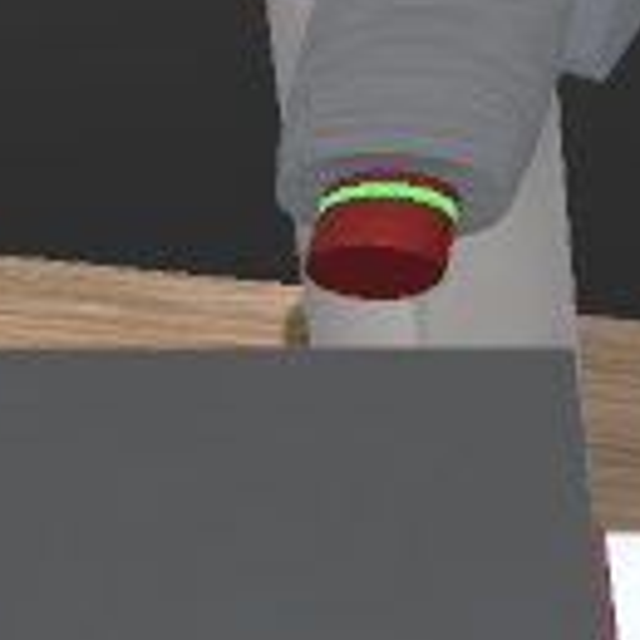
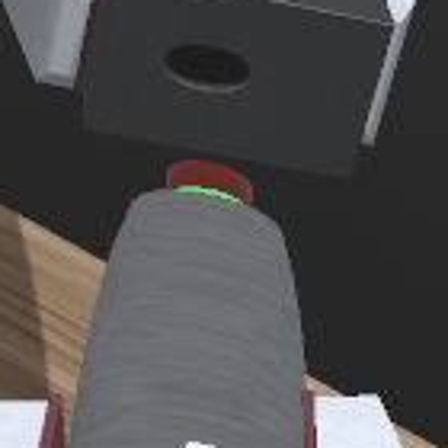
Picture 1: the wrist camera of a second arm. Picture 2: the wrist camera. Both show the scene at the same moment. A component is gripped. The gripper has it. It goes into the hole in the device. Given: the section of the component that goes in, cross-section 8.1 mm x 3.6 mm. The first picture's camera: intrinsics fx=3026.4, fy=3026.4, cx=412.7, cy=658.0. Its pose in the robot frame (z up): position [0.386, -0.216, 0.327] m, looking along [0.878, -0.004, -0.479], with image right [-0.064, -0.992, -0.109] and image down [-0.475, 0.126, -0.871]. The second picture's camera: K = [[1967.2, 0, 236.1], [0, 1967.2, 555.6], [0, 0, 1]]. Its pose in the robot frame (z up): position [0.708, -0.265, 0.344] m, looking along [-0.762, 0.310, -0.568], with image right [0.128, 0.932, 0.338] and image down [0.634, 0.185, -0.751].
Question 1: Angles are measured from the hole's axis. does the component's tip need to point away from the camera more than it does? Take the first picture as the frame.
no
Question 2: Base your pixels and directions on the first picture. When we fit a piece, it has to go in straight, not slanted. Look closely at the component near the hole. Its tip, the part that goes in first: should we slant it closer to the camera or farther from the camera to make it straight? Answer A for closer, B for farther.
A
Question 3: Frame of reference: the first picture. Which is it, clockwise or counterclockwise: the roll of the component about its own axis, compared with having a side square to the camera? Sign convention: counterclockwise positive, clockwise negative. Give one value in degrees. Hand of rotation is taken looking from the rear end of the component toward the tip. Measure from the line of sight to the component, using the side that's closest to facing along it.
-14
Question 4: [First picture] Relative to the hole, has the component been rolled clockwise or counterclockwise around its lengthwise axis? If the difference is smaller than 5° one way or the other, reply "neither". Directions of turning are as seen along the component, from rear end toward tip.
neither
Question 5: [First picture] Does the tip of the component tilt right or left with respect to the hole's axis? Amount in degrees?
Left, 6°
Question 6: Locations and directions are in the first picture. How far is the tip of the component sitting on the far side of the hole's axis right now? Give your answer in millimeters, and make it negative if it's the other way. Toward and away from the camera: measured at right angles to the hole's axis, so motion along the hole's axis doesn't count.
0
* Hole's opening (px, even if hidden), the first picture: (333, 506)
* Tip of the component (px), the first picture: (373, 272)
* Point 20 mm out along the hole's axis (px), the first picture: (342, 331)
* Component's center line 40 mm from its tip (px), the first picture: (441, 15)
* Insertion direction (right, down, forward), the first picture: [0.00, 0.52, -0.86]
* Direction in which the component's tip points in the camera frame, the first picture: [-0.10, 0.54, -0.84]
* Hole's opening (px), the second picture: (207, 68)
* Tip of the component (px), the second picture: (209, 179)
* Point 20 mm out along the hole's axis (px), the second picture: (220, 148)
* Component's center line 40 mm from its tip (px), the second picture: (195, 383)
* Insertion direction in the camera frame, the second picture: [-0.08, -0.59, 0.80]
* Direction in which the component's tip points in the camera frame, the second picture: [0.02, -0.55, 0.84]
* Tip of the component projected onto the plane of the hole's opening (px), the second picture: (192, 64)
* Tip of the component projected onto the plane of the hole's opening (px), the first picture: (366, 505)
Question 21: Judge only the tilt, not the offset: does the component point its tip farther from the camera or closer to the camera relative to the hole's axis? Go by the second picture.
Farther
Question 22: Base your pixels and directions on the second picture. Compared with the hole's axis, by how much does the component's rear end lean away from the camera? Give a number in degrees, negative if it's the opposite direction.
-4
